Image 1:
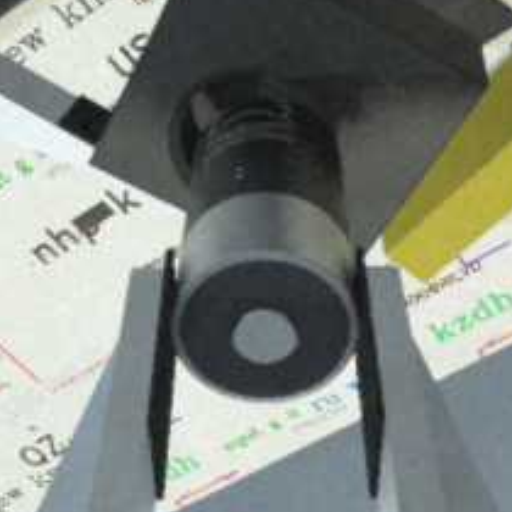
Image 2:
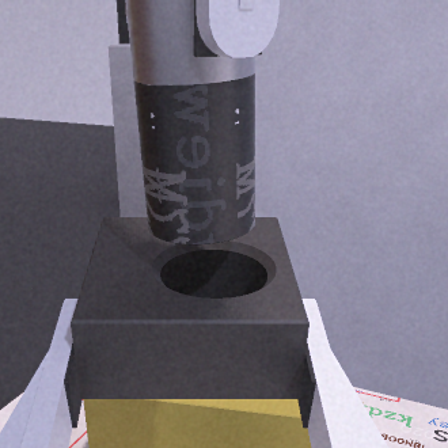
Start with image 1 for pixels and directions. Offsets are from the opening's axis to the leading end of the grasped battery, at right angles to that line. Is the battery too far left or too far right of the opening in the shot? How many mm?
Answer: Right, 3.6 mm

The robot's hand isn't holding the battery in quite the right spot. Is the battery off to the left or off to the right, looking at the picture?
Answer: It's off to the right.

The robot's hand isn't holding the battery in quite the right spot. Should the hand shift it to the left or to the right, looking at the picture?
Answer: It should shift it to the left.

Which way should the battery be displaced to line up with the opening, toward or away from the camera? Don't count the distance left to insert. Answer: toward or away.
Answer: away

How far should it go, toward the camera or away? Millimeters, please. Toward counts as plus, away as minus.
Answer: -2.1 mm

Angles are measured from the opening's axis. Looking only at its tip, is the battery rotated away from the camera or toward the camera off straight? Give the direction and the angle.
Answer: Away from the camera, 2°

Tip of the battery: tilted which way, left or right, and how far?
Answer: 4° to the left

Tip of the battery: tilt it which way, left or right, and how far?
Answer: 4° to the right

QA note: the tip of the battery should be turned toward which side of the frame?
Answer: Right
